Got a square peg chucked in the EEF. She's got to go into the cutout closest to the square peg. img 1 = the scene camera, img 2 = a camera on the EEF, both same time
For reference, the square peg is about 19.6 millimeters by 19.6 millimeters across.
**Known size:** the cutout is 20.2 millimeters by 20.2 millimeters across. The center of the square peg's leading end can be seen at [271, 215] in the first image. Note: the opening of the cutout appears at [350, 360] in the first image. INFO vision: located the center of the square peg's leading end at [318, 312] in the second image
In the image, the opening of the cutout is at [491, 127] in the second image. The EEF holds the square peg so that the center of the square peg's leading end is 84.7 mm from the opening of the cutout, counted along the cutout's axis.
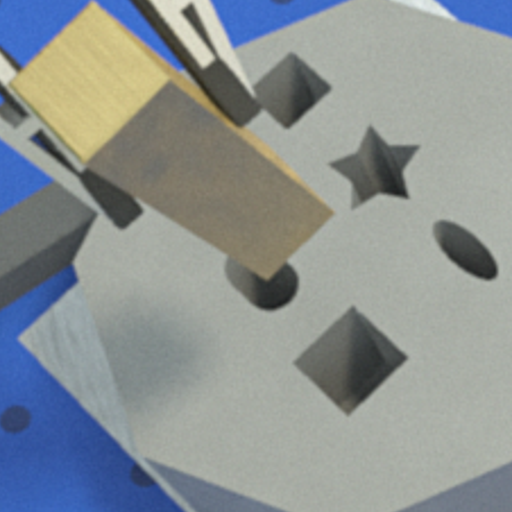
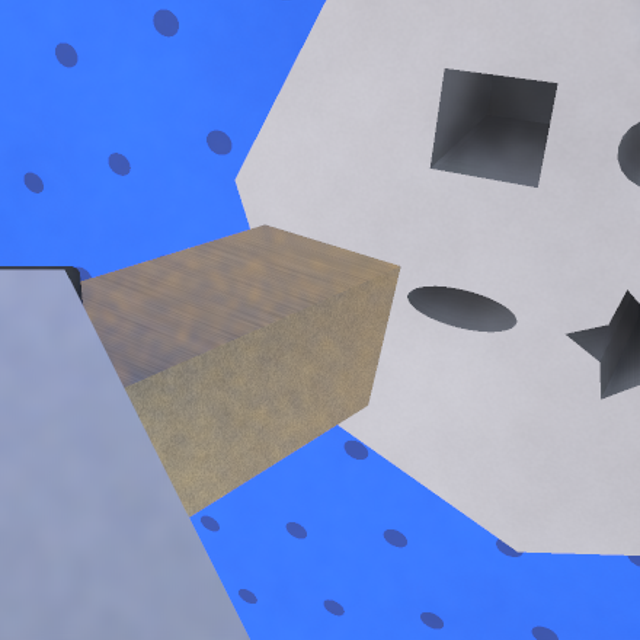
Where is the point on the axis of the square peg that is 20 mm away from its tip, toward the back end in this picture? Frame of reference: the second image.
[242, 347]
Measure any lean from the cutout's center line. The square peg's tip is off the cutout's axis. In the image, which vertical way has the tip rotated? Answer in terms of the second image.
Down
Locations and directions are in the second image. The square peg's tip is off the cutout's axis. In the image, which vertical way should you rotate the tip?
Up
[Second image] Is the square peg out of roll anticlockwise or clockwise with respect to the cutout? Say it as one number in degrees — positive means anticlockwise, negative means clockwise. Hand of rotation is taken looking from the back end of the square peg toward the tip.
-2.1
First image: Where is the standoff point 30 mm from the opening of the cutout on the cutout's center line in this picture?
[323, 316]
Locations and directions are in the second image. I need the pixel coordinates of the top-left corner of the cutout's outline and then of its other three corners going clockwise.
[444, 68], [558, 83], [537, 187], [430, 168]
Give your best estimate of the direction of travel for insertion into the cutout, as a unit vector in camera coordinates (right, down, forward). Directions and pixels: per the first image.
[0.10, 0.40, 0.91]
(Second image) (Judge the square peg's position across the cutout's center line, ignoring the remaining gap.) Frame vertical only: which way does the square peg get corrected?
Toward the top
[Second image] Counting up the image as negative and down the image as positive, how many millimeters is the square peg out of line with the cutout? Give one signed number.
+2.1 mm
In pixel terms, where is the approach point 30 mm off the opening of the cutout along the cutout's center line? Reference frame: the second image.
[442, 175]
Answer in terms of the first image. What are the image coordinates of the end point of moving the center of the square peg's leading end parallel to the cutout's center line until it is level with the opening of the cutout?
[356, 353]
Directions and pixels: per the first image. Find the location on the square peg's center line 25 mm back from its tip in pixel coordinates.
[234, 188]
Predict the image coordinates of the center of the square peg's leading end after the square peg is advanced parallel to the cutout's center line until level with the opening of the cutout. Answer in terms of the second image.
[491, 138]
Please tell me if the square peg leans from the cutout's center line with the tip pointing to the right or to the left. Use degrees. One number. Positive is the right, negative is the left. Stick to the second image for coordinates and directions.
6.4
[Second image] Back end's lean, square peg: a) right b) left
b
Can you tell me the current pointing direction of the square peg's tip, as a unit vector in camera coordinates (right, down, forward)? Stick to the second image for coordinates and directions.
[0.66, -0.20, 0.73]
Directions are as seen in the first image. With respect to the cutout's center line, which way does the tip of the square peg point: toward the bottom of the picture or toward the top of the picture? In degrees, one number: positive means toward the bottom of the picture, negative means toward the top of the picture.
-11.0
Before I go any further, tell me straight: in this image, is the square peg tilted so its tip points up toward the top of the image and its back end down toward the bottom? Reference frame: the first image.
Yes
